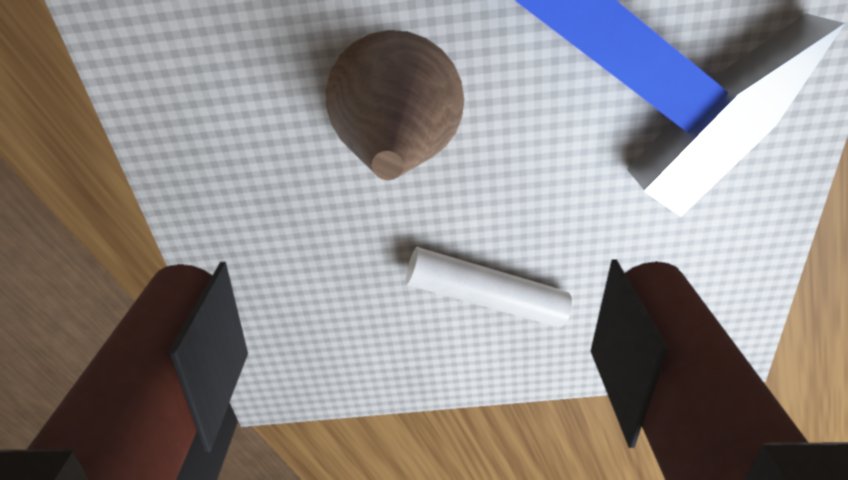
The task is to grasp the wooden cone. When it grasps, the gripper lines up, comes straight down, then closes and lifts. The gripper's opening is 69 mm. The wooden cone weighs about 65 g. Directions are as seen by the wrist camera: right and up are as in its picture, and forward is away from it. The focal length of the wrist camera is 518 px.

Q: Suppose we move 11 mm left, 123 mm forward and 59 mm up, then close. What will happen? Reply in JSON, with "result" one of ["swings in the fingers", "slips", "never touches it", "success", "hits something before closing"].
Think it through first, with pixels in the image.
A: Open fingertips: (316, 132) and (477, 132)
Their height above the table: 39 mm
Way in: clear.
The fingers overlap it by 37 mm from their tips.
Width at the pads: 38 mm
Once gripped, the pads press on it about 20° from head-on.
Weight: about 65 g
Center of mass: (393, 118), 1 mm horizontally from the middle of where it's gripped
The pads can hold that.
Answer: {"result": "success"}

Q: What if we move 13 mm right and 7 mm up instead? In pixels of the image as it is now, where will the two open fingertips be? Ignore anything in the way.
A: (306, 271) and (666, 269)

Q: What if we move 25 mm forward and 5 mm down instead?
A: (275, 317) and (564, 315)

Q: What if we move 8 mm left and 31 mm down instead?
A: (195, 473) and (557, 470)
